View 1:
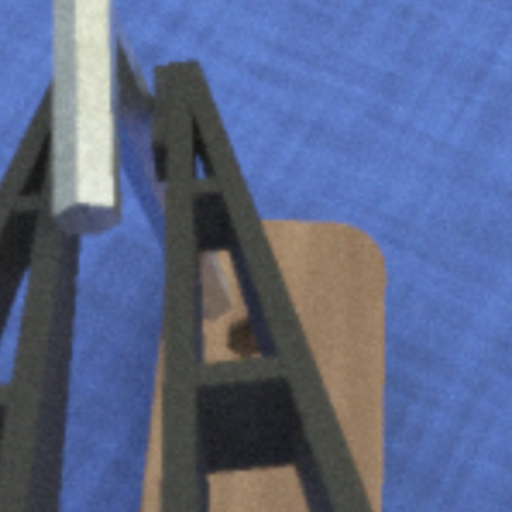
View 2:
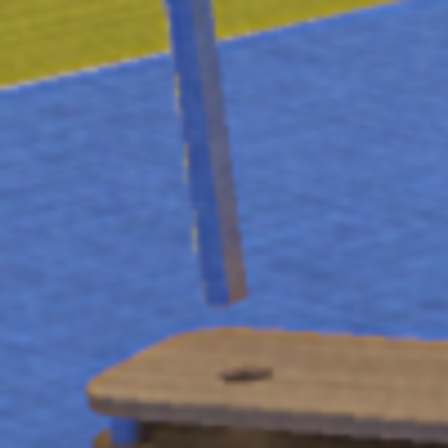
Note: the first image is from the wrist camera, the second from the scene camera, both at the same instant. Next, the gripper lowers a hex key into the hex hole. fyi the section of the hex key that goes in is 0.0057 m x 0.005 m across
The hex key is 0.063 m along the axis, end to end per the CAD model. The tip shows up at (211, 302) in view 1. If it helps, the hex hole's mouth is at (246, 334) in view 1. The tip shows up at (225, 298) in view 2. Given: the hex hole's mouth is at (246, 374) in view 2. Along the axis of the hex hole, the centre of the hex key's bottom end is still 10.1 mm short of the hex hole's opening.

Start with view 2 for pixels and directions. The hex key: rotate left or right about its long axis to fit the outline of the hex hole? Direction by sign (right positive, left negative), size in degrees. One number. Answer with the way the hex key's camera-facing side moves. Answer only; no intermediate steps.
-9
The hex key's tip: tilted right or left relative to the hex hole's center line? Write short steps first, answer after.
Tip at (225, 298)
30 mm back along its center line: (193, 49)
If it were straight, that would be at (203, 41)
The difference has a component of 10.5 px left
At about 9.02 px/mm, that's 10.5 / 9.02 = 1.2 mm
Its top leans asin(1.2 / 30) = 2° that way, so its tip points right
=> right
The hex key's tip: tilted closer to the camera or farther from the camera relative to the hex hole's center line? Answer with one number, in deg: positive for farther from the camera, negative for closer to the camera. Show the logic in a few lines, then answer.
If it were straight, the hex key would be seen about 75° from end-on
It's seen about 69° from end-on
Its top leans 75 - 69 = 6° closer to the camera, so its tip points farther from the camera
=> 6
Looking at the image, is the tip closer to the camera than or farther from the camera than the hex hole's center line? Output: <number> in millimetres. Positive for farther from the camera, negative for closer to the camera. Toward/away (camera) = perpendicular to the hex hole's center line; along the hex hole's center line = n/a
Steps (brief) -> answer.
View 2: tip at (225, 298), hex hole at (246, 374)
View 1: tip at (211, 302), hex hole at (246, 334)
Let g be the gap along the axis, d the offset away from view 2's camera, and s the offset to the right in view 2
s ≈ -1.6 mm
In view 2 it looks 8.8 mm out along the axis: 0.96 g + 0.27 d = 8.8
In view 1 it looks -3.8 mm across the axis (right is positive): 0.94 d + 0.33 s = -3.8
Solving: g = 10.1 mm, d = -3.5 mm
=> -3.5
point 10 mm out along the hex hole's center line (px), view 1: (242, 301)
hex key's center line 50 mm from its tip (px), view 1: (113, 78)
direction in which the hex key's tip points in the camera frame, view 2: [0.08, 0.94, 0.34]
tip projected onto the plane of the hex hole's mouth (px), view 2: (232, 383)
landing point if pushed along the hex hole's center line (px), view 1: (218, 336)
